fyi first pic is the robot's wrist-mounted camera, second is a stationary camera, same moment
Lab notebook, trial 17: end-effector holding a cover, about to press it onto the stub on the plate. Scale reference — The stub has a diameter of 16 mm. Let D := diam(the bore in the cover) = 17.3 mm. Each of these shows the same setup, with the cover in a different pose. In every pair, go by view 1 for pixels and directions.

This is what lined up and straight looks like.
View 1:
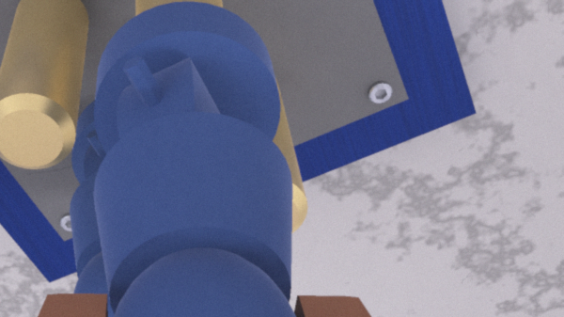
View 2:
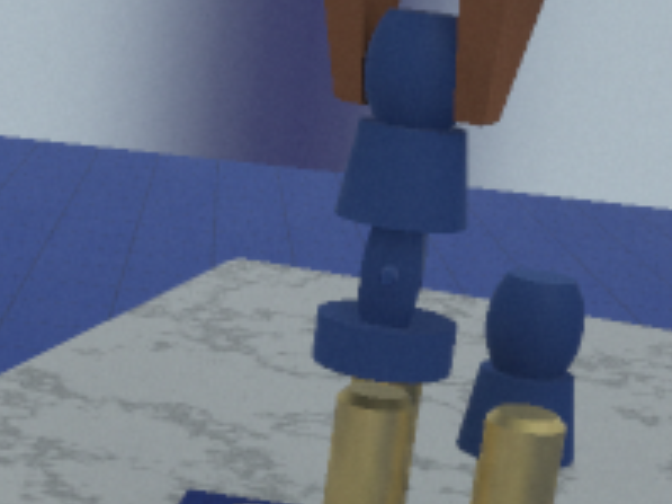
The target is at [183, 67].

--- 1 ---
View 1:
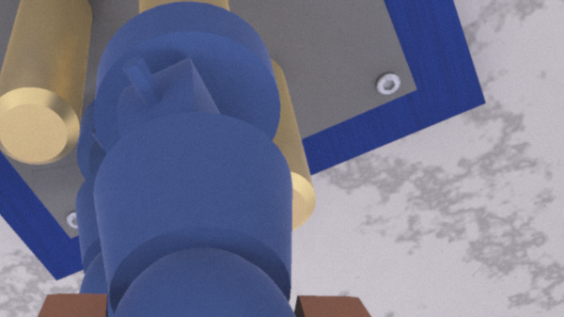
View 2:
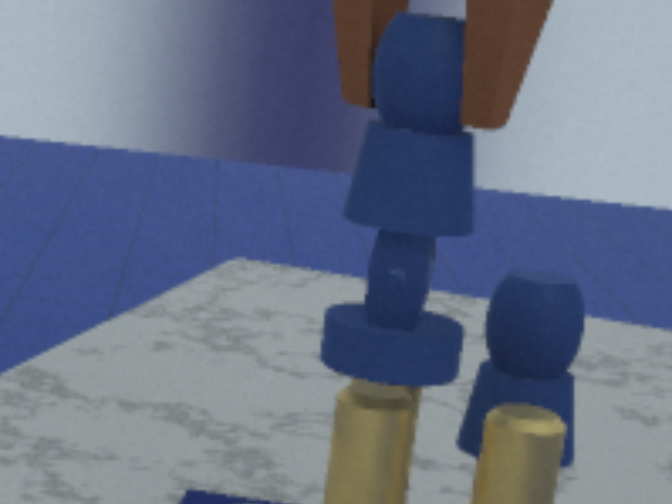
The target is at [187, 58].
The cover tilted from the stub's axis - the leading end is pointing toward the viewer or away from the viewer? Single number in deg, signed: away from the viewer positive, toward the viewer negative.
0
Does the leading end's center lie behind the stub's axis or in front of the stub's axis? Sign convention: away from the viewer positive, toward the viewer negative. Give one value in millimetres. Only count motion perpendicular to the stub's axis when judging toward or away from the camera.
1.9
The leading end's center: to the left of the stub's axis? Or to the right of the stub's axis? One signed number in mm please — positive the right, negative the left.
-0.8
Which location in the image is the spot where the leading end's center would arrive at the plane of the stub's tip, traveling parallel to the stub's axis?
[183, 69]

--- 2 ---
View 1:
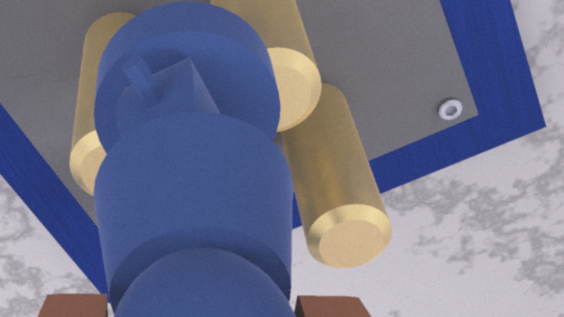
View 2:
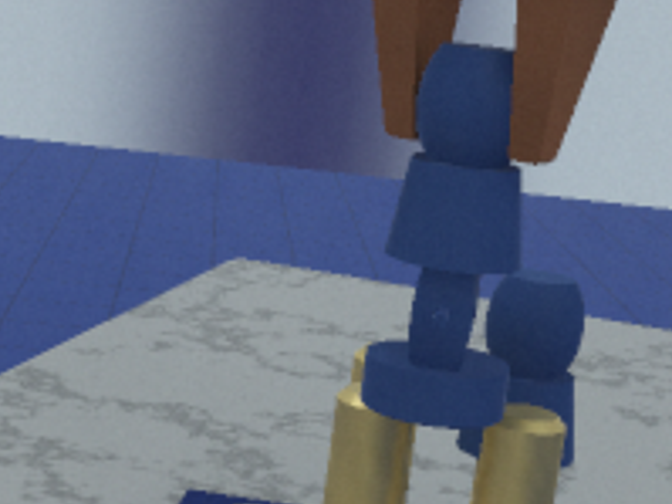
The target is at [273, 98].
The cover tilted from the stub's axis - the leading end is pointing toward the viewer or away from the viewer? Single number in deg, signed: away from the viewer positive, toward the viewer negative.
0
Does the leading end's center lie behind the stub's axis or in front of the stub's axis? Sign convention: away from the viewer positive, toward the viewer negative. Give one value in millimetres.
-5.9
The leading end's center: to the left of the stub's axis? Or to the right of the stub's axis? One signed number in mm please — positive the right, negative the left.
-13.7
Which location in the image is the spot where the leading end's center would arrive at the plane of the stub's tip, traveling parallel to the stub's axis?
[184, 81]

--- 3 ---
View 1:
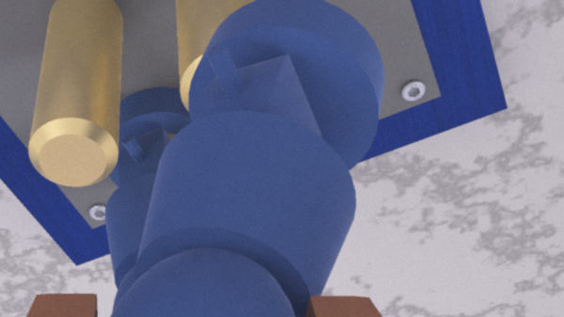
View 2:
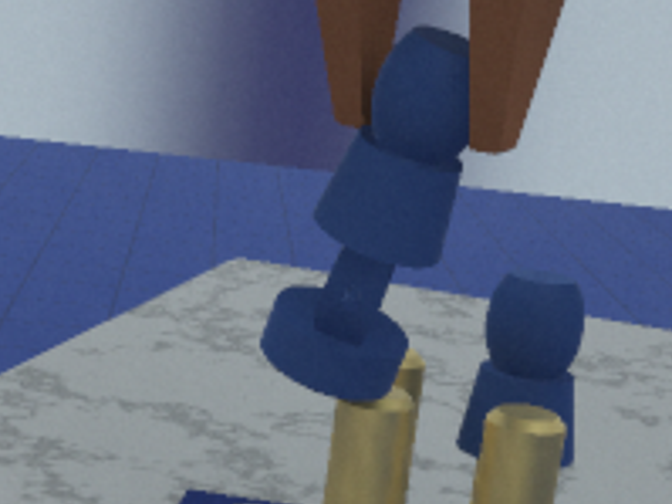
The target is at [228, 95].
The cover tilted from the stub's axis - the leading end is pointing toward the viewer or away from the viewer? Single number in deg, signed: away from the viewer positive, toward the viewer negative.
6
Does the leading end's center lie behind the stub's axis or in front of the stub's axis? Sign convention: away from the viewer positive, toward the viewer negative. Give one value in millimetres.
-4.0
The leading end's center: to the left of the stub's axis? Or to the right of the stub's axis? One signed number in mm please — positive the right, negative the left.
10.2
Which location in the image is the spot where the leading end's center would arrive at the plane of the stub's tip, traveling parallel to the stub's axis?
[288, 63]

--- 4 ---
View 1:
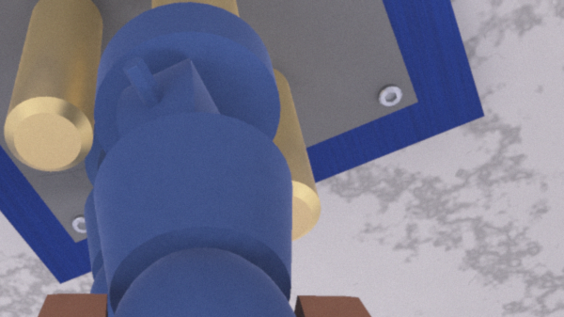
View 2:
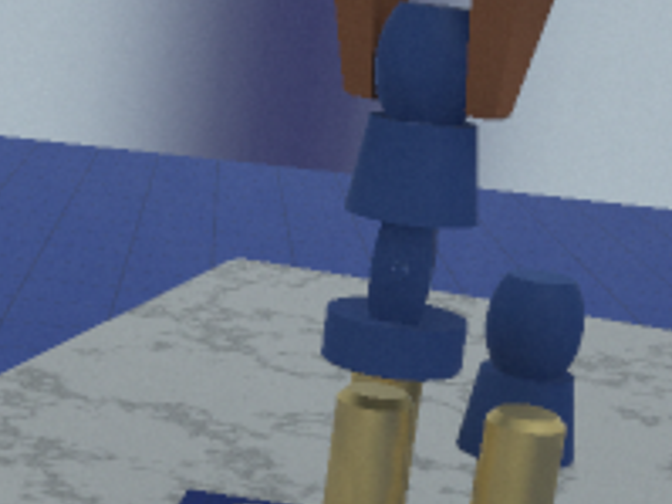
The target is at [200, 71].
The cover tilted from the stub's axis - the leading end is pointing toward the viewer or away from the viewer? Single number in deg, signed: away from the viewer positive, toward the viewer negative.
0
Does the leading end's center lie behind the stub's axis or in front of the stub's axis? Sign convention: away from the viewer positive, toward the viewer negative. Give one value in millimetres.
-1.7
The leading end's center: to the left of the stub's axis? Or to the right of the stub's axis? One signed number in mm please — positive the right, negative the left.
-2.8
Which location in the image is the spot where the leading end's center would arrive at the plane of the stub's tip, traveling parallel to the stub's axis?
[183, 63]

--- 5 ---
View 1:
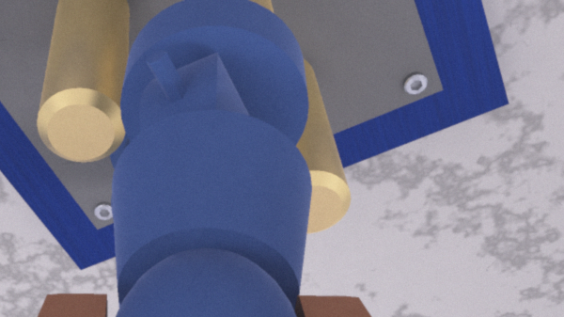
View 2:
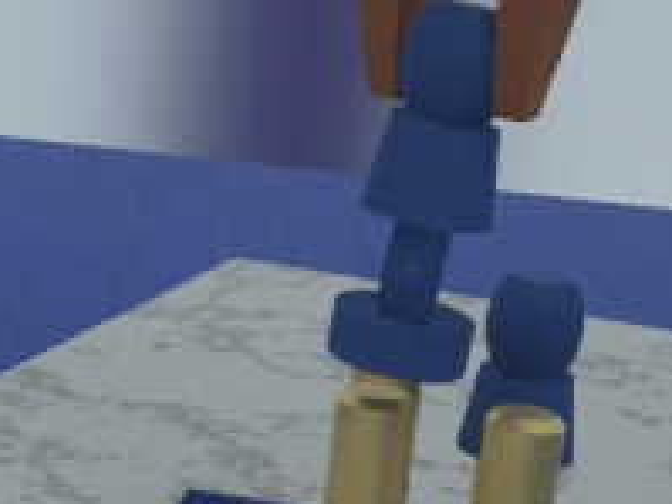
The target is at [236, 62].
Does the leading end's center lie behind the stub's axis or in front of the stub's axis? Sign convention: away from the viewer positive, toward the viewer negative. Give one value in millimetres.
-2.7
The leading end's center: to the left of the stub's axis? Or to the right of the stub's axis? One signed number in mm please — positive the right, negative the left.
-3.8
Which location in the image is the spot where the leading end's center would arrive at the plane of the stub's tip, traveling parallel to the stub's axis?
[211, 52]
